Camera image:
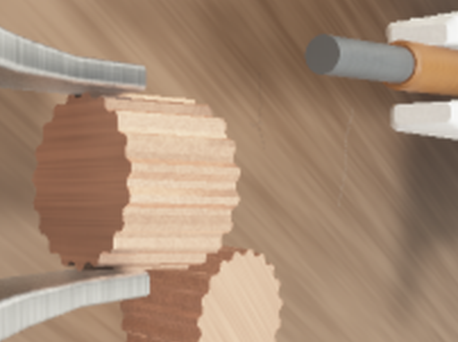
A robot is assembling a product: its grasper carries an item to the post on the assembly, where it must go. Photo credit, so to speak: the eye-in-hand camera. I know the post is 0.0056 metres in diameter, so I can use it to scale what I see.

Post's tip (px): [322, 54]
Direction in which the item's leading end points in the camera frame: [0.81, 0.03, 0.59]
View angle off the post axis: 32 deg
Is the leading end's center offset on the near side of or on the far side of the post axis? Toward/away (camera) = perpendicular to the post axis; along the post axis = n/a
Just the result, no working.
Far side
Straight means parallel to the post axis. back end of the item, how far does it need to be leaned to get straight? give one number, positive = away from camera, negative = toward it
-13°
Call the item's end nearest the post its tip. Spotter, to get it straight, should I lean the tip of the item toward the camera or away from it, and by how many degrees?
Away from the camera, 13°
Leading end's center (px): [184, 183]
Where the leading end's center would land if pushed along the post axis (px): [211, 183]
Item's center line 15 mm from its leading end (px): [100, 180]
